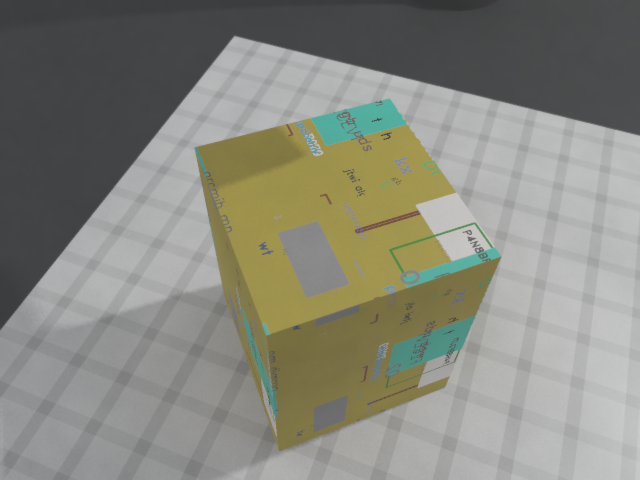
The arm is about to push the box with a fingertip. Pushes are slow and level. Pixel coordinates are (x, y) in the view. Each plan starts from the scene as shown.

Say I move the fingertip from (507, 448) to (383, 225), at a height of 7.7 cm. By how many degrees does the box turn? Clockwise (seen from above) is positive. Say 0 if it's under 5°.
-31

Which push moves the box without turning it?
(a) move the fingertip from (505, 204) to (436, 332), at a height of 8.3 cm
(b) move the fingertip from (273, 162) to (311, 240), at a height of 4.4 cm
(b)

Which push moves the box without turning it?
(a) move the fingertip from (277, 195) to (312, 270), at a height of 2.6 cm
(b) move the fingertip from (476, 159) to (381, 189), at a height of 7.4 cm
(a)
